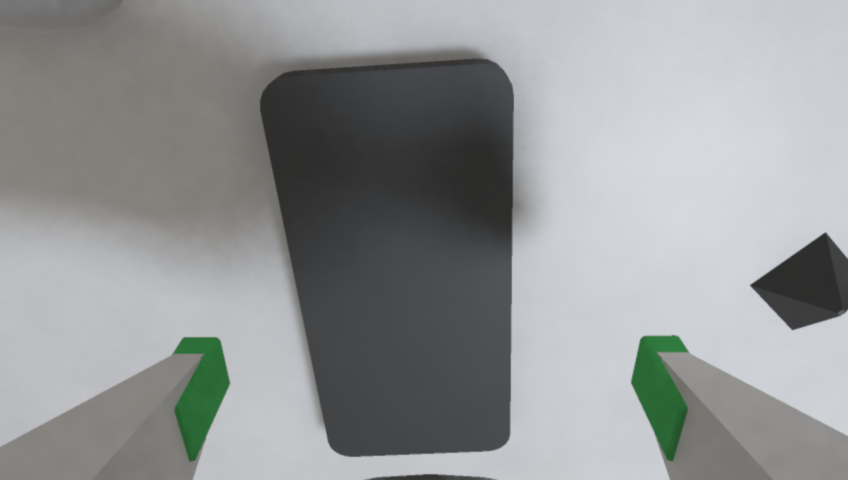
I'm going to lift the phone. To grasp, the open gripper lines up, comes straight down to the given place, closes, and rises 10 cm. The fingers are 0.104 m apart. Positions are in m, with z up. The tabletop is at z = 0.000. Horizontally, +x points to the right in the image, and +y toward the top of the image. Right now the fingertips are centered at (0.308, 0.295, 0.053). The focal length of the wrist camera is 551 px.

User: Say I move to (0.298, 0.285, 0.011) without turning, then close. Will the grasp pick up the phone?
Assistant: No
